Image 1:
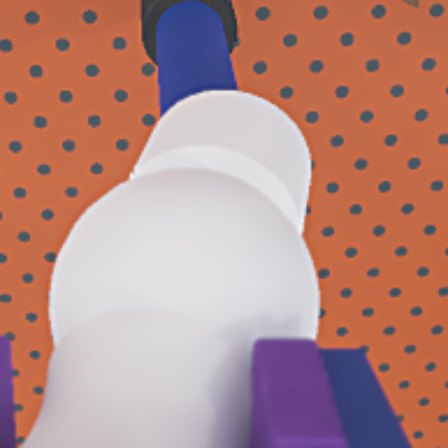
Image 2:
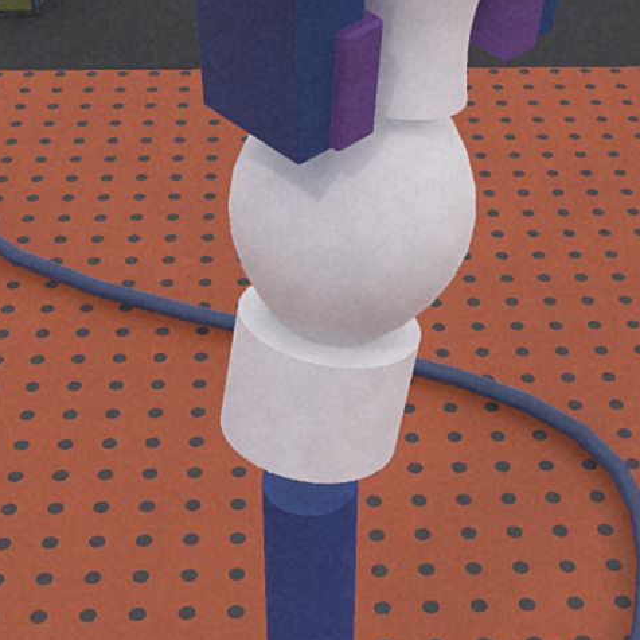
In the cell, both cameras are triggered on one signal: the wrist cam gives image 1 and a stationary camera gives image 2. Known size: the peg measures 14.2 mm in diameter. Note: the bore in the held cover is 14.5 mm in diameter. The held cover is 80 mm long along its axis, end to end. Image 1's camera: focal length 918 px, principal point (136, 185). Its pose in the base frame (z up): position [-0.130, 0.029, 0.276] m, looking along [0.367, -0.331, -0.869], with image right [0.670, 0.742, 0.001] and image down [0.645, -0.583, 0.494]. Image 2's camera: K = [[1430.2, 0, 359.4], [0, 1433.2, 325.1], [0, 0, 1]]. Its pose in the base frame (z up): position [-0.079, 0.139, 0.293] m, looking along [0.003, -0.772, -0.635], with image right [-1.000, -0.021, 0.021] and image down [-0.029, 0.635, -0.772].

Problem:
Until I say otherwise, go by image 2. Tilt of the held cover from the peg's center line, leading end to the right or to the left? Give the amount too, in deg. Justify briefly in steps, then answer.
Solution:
Leading end at (308, 431)
50 mm back along its center line: (374, 94)
If it were straight, that would be at (307, 120)
The difference has a component of 68.7 px to the right
At about 8.37 px/mm, that's 68.7 / 8.37 = 8.2 mm
Its tail end leans asin(8.2 / 50) = 9° that way, so its leading end points to the left
Final answer: 9 degrees left
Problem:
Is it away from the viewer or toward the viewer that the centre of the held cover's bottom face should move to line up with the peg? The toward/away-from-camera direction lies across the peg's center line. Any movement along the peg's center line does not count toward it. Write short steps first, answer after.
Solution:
Image 2: leading end at (308, 431), peg at (310, 479)
Image 1: leading end at (227, 165), peg at (204, 139)
Let g be the gap along the axis, d the offset away from image 2's camera, and s the offset to the right in image 2
s ≈ -0.3 mm
In image 2 it looks 6.7 mm out along the axis: 0.7 g + 0.71 d = 6.7
In image 1 it looks 2.9 mm across the axis (right is positive): -0.81 d - 0.58 s = 2.9
Solving: g = 13.0 mm, d = -3.4 mm
Final answer: away
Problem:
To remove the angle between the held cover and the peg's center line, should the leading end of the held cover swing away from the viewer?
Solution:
yes
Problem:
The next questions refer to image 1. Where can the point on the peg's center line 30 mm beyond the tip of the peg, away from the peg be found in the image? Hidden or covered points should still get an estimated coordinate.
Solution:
(219, 239)
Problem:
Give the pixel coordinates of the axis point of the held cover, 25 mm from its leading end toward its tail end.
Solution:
(198, 256)
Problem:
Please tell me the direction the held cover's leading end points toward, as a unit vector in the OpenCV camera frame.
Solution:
[0.23, -0.48, 0.84]
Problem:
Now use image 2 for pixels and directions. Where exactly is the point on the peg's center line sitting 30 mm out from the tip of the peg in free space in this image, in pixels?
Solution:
(309, 321)
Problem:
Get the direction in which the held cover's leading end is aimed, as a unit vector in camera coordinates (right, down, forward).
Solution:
[-0.18, 0.86, 0.48]
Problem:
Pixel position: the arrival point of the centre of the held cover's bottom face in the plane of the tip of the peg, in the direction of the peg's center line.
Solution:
(308, 496)
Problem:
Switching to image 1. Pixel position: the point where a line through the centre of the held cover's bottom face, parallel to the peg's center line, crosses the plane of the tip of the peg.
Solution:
(221, 127)
